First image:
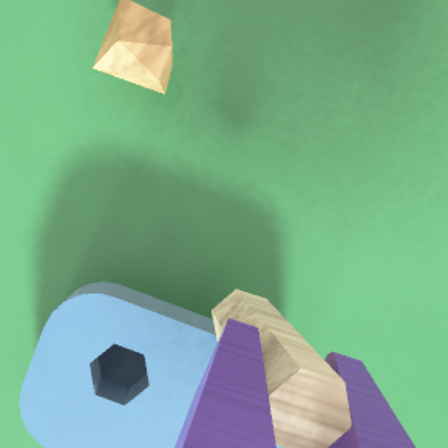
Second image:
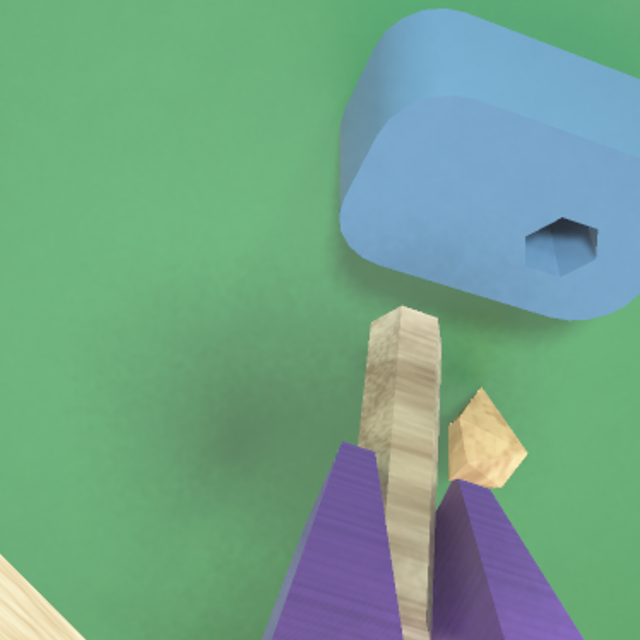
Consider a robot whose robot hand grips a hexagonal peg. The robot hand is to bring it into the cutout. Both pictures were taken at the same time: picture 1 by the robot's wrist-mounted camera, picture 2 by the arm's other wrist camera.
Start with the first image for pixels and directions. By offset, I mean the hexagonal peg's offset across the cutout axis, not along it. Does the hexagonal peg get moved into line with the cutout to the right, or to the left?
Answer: left
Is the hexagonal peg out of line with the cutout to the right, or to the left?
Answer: right
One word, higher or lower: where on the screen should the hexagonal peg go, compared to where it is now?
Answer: lower
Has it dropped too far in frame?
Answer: No
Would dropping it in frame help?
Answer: Yes
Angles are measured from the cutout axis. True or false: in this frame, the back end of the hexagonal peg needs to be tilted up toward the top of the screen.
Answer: True
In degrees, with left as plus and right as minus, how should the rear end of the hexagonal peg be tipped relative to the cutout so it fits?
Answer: +5.1°
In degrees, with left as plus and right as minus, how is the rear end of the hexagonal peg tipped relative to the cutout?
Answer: -5.1°
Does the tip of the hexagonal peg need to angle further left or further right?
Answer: Further right
